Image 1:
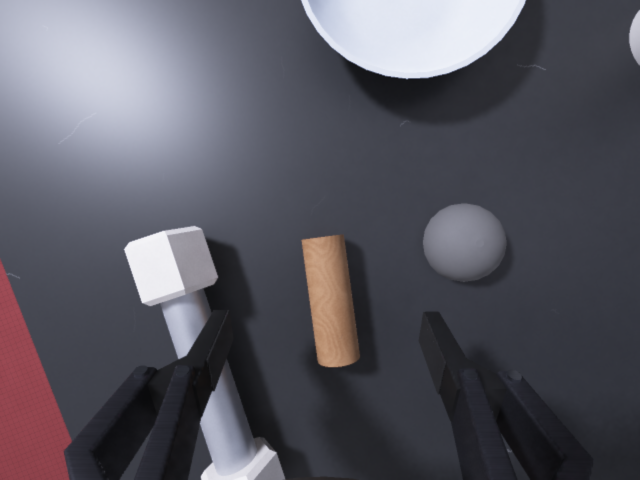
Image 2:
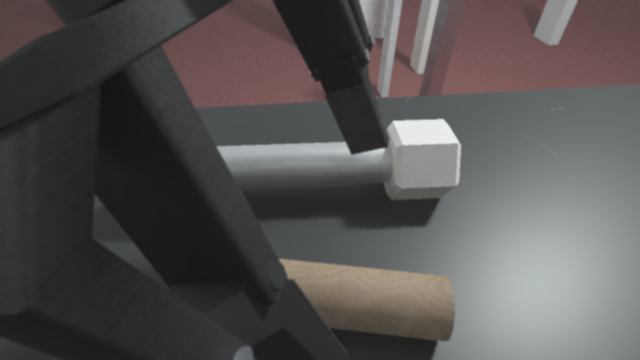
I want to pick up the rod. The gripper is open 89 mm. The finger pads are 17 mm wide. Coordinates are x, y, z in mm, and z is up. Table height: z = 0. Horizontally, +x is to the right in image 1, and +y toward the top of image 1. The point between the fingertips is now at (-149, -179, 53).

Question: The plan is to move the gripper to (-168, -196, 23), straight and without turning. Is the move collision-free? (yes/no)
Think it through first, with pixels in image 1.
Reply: Path of the gripper's tip: (325, 325) to (291, 340)
Height above the table: 53 mm to 23 mm
After 28 mm, a finger hits the dumbbell at (207, 347).
Answer: no

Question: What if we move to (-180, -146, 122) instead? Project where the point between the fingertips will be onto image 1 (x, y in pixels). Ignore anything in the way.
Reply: (209, 268)

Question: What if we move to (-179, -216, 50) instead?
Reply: (263, 401)
